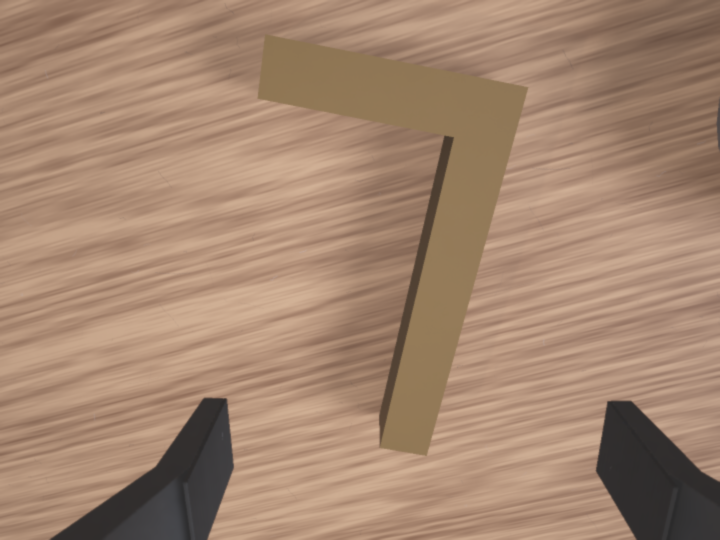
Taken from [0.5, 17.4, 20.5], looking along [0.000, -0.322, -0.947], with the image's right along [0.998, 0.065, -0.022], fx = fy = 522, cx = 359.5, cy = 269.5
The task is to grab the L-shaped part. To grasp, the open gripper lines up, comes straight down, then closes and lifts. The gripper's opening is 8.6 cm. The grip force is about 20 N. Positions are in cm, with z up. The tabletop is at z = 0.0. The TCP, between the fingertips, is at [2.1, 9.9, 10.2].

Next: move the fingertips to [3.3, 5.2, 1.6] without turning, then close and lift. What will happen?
It's held firmly, and lifts cleanly.

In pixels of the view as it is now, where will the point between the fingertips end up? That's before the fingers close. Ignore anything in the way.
[415, 404]

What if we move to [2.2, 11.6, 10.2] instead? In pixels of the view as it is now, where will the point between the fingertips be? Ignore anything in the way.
[428, 374]

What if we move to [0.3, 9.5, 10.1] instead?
[338, 441]

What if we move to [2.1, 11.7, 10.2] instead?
[422, 369]

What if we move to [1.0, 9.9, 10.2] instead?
[368, 431]

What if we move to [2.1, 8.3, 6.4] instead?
[399, 402]

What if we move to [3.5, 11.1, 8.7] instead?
[469, 362]

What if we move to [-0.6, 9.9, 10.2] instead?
[300, 427]
